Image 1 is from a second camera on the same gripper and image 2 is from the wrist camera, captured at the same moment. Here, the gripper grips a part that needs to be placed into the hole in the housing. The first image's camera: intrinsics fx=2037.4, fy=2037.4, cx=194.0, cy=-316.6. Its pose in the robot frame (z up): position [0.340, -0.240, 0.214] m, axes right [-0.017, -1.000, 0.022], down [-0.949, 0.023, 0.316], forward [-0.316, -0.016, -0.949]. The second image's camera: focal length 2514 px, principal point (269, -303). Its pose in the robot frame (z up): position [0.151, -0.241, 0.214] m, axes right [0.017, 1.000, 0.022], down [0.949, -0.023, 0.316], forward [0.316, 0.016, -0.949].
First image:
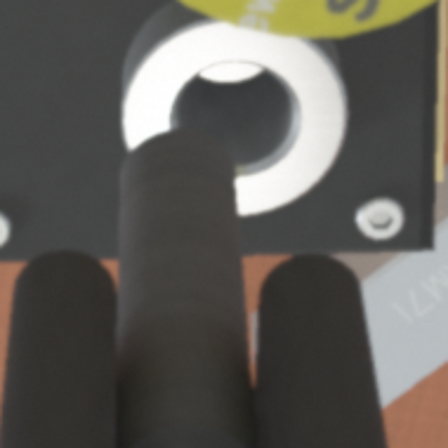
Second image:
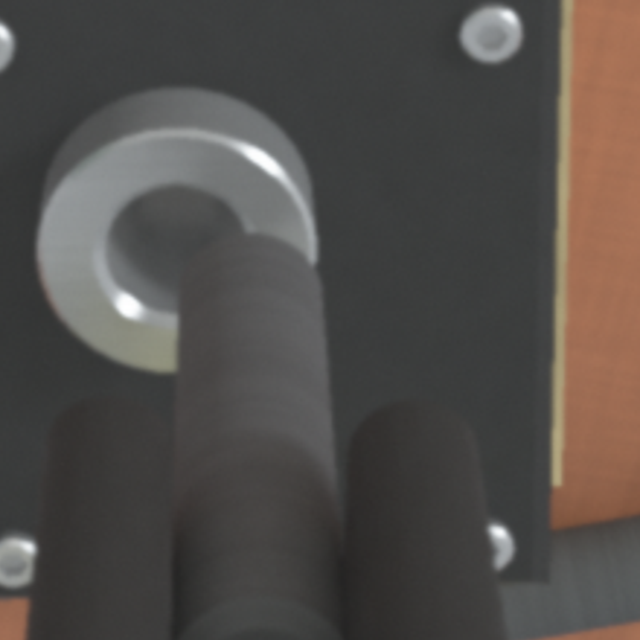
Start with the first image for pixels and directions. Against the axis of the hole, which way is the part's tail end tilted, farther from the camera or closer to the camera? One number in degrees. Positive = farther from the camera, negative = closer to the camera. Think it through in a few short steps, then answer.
If it were straight, the part would be seen about 32° from end-on
It's seen about 32° from end-on
Its tail end leans 32 - 32 = 0°
Answer: 0
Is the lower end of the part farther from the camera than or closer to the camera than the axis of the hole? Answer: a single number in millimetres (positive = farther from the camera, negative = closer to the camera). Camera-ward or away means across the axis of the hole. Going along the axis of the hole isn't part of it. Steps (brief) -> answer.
The first image: tip at (178, 171), hole at (235, 119)
The second image: tip at (249, 287), hole at (176, 256)
Let g be the gap along the axis, d the offset away from the first image's camera, and s the offset to the right in the first image
s ≈ -5.2 mm
In the first image it looks 3.9 mm out along the axis: 0.51 g + 0.86 d + 0.02 s = 3.9
In the second image it looks 2.0 mm out along the axis: 0.51 g - 0.85 d + 0.07 s = 2.0
Solving: g = 6.2 mm, d = 1.0 mm
Answer: 1.0
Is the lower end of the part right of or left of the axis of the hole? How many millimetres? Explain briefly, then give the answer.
Tip at (178, 171), hole at (235, 119)
Gap along the axis ≈ 6.3 mm
Pushed straight in, it lands at (177, 133)
Its miss has a component of 58.5 px left
Scale that way ≈ 11.3 px/mm
Offset = 58.5 / 11.3 = 5.2 mm
Answer: left, 5.2 mm
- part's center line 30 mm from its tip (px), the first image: (184, 398)
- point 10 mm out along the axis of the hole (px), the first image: (240, 181)
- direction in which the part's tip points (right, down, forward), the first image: [-0.02, -0.32, 0.95]
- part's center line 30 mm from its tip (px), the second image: (257, 565)
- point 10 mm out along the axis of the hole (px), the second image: (175, 333)
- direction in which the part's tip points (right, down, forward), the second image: [-0.02, -0.32, 0.95]
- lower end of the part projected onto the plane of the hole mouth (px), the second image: (248, 239)
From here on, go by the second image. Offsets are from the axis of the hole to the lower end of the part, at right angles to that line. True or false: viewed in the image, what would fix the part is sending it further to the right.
False
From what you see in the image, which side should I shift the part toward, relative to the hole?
The left
